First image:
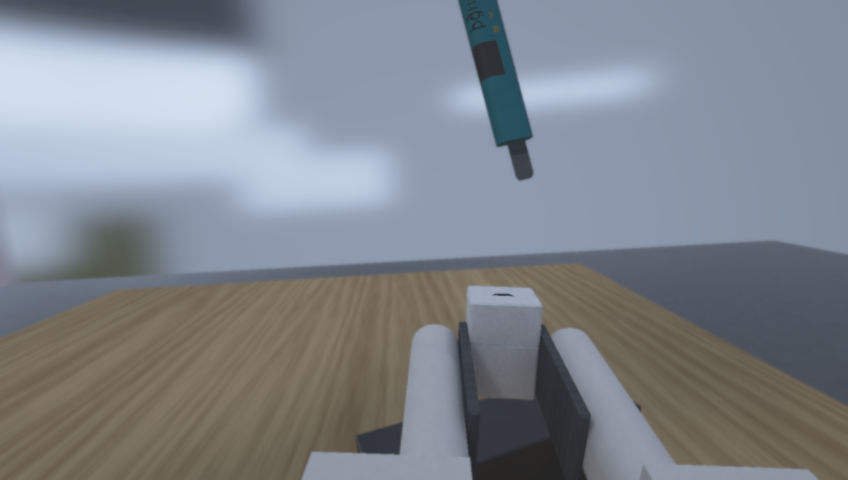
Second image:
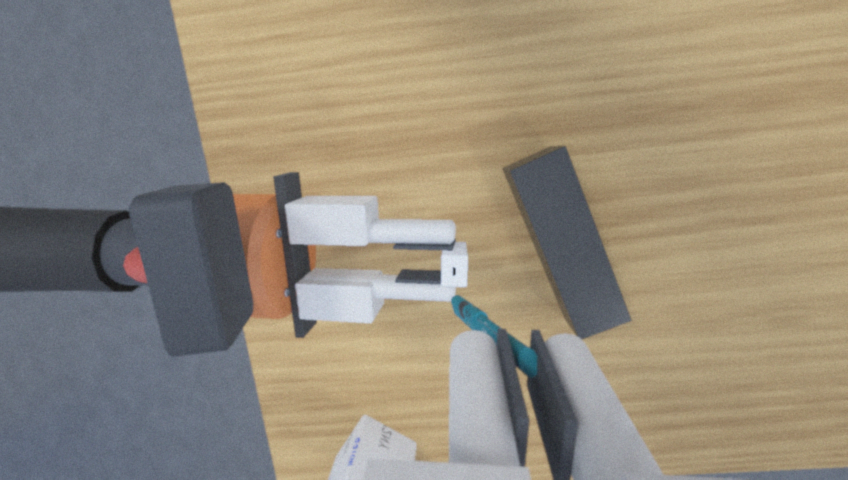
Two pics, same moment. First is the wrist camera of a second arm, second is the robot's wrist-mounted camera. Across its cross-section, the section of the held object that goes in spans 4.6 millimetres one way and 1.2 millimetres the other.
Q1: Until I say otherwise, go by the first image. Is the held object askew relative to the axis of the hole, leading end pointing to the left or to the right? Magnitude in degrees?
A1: 18 degrees right

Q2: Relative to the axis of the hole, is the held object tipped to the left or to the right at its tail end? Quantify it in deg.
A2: 18 degrees left

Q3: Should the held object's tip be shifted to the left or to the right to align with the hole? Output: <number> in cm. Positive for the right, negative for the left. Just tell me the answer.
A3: -0.32

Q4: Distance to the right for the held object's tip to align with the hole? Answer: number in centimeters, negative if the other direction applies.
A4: -0.32

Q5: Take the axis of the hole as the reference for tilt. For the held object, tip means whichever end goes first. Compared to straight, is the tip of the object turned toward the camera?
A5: Yes

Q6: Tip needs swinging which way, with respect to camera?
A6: Away from the camera.

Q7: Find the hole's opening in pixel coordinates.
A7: (502, 294)

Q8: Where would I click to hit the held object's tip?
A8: (524, 179)

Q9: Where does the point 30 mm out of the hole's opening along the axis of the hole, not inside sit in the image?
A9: (510, 168)

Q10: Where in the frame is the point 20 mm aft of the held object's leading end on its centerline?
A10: (502, 94)

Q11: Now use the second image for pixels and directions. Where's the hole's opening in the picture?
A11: (454, 271)

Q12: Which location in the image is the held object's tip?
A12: (453, 301)

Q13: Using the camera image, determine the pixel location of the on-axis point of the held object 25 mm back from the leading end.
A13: (467, 312)

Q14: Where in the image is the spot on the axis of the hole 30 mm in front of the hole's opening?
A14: (454, 297)

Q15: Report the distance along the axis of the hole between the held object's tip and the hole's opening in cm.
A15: 2.77 cm

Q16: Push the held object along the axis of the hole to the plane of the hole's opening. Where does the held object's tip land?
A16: (453, 277)

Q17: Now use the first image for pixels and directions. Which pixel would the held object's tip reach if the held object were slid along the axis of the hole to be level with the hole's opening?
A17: (516, 295)

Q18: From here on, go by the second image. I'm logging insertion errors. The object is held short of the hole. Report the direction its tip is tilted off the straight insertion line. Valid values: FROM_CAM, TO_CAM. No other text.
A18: FROM_CAM

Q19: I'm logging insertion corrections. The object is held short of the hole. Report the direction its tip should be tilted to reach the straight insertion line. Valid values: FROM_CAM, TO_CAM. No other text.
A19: TO_CAM
